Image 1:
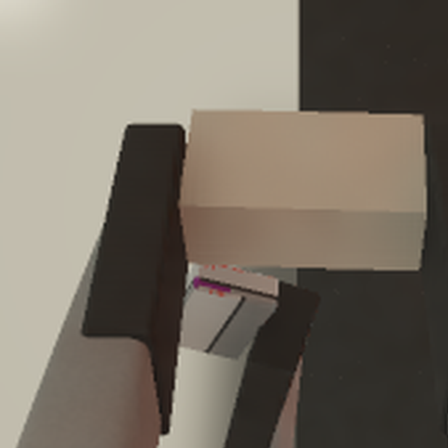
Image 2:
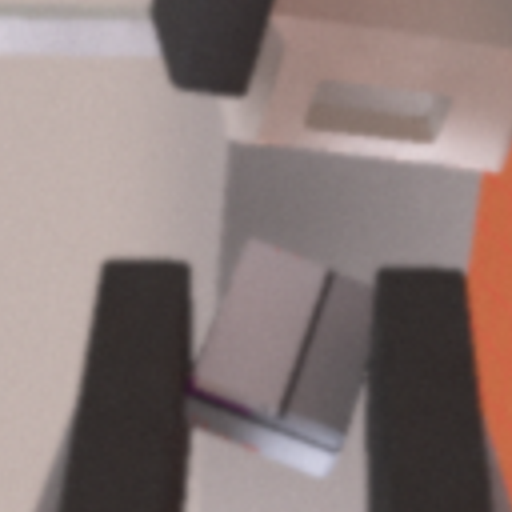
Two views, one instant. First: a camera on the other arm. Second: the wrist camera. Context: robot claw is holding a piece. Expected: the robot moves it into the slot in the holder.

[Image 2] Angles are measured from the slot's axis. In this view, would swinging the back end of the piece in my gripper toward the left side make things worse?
Yes
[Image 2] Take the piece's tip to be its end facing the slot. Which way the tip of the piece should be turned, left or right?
It should be turned to the left.
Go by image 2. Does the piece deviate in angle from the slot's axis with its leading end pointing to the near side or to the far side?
far side
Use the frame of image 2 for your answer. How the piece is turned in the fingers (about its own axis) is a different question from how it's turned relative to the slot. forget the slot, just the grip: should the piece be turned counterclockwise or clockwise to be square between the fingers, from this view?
counterclockwise
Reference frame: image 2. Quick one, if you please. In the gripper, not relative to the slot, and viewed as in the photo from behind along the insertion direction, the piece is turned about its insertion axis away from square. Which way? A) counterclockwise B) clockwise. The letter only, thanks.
B
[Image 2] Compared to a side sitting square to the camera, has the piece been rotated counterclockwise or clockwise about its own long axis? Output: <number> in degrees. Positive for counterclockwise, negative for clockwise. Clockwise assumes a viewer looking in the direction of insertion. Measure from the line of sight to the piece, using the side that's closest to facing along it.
-2
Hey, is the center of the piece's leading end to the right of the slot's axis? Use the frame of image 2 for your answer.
no
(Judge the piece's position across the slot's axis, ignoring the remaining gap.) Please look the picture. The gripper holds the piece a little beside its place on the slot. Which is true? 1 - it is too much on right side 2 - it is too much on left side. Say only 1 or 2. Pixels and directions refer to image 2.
2
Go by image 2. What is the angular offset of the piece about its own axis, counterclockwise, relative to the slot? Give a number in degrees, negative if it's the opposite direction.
-1
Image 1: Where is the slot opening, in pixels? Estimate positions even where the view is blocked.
(293, 224)
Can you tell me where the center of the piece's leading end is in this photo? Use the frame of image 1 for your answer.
(237, 281)
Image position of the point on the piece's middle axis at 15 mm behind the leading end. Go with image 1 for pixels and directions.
(210, 322)
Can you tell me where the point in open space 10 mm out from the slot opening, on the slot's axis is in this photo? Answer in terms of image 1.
(294, 262)
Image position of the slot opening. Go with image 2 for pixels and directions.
(378, 112)
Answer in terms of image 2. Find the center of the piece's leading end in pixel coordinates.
(311, 283)
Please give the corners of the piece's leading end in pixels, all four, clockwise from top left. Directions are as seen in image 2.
(253, 239), (384, 291), (368, 327), (239, 276)
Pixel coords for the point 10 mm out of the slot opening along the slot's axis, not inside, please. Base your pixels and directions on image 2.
(396, 173)
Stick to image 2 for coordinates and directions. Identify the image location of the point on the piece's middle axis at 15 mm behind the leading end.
(274, 385)
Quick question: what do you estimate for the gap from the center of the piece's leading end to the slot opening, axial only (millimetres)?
23.0
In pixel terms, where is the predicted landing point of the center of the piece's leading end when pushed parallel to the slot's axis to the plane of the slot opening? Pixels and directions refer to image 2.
(278, 133)
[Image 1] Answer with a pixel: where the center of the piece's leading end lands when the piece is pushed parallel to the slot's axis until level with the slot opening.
(228, 198)
